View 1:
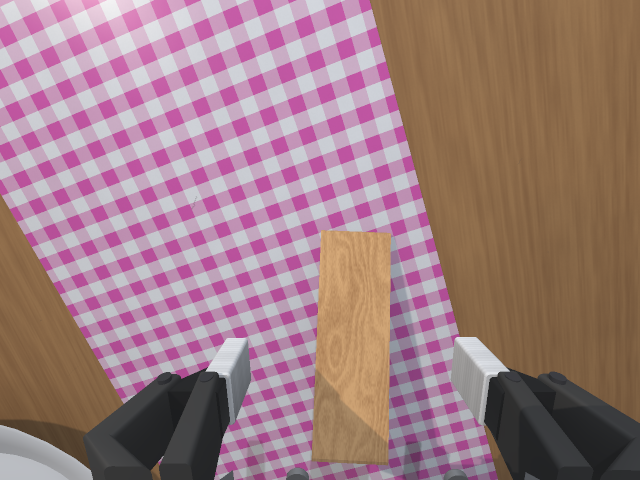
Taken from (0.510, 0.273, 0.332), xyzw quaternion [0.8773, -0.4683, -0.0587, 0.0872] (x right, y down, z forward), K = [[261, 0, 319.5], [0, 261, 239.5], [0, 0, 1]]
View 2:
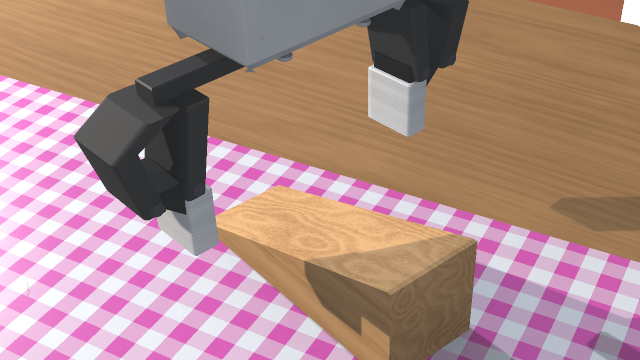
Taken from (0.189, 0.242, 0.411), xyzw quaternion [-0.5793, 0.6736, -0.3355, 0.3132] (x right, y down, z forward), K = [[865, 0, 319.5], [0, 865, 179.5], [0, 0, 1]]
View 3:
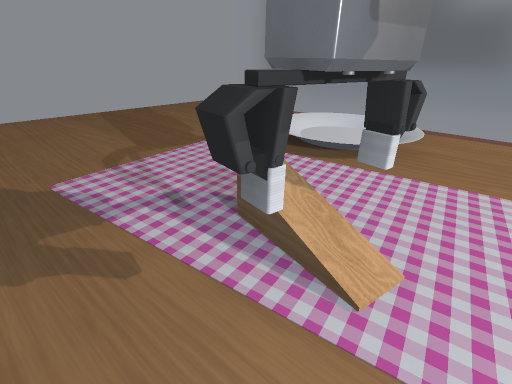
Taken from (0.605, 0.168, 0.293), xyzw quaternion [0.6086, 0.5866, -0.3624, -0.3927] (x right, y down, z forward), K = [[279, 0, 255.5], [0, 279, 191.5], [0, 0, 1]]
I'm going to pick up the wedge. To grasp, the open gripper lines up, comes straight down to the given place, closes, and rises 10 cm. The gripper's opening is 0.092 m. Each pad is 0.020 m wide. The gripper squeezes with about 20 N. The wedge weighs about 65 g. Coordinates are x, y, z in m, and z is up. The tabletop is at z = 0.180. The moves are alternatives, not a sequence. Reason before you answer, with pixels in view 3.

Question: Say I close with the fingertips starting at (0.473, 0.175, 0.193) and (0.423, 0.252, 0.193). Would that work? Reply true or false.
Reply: Open fingertips: (253, 248) and (352, 206)
Their height above the table: 0.013 m
Way in: clear.
The fingers overlap it by 0.013 m from their tips.
Width at the pads: 0.040 m
Once gripped, the pads press on it head-on.
Weight: about 65 g
Center of mass: (291, 212), 0.017 m horizontally from the middle of where it's gripped
The pads can hold that.
Answer: true

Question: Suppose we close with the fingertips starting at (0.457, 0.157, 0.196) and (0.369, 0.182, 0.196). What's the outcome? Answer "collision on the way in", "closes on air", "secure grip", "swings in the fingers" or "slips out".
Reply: Open fingertips: (223, 230) and (256, 176)
Their height above the table: 0.016 m
Way in: clear.
The fingers overlap it by 0.026 m from their tips.
They meet a corner or a slope.
That's too steep for friction to hold.
Answer: slips out

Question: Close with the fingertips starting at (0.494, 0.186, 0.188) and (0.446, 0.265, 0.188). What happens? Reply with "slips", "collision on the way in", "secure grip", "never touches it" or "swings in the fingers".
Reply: Open fingertips: (276, 280) and (381, 228)
Their height above the table: 0.008 m
Way in: clear.
The fingers overlap it by 0.009 m from their tips.
Width at the pads: 0.039 m
Once gripped, the pads press on it head-on.
Weight: about 65 g
Center of mass: (291, 212), 0.042 m horizontally from the middle of where it's gripped
The pads can hold that.
Answer: secure grip
